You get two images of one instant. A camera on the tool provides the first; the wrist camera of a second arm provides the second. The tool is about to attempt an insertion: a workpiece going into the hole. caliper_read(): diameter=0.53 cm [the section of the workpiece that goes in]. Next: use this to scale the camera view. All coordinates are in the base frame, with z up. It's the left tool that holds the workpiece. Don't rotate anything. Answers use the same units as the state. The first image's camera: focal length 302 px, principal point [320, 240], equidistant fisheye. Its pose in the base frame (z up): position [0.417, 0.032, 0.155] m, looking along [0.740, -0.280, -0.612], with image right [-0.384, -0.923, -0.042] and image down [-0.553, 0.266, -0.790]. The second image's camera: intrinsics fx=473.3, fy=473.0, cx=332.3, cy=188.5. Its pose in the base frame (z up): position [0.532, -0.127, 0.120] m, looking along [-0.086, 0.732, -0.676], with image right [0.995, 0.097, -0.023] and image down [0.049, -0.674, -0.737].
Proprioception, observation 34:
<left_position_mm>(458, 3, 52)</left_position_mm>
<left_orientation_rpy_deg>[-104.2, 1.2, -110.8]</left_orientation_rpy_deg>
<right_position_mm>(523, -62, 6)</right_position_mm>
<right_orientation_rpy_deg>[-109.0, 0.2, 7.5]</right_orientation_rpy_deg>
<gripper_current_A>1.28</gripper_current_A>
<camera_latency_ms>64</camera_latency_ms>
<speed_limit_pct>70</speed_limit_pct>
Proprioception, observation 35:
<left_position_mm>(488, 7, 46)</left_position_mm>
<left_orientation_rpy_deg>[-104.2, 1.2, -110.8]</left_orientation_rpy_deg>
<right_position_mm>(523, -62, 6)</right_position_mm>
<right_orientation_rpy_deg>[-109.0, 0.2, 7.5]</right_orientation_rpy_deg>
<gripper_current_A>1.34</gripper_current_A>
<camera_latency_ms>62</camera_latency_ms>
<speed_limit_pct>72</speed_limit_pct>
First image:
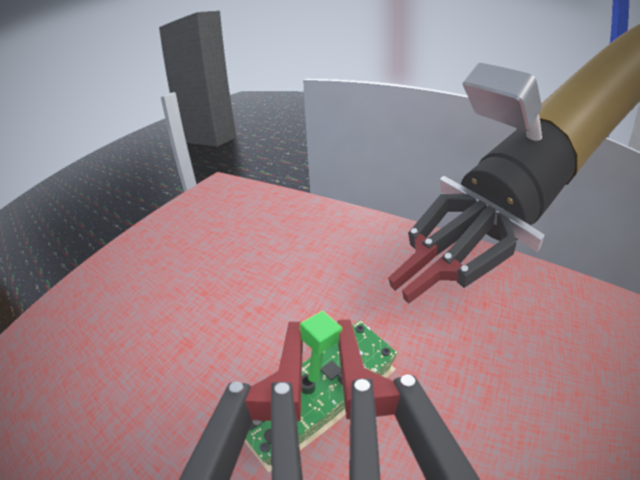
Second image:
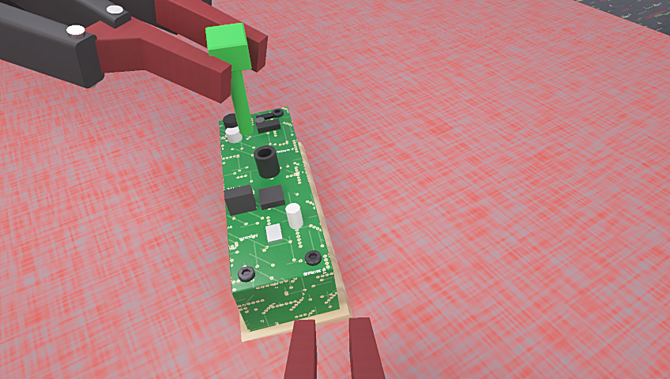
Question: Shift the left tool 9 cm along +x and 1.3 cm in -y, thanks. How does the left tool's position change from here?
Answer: (90, -13, 0)
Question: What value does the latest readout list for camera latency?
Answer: 62 ms
